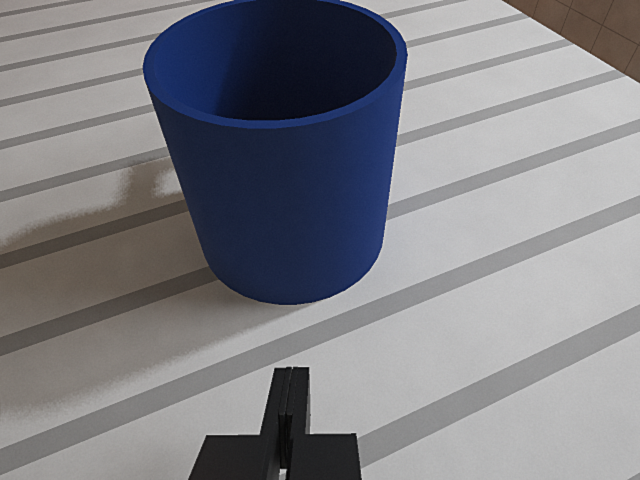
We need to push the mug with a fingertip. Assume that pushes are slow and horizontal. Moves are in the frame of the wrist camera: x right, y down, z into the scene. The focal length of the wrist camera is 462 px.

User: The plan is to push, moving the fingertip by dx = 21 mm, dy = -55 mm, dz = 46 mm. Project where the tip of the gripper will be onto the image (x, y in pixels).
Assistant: [354, 211]

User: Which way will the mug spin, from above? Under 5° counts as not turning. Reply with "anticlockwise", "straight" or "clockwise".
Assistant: anticlockwise
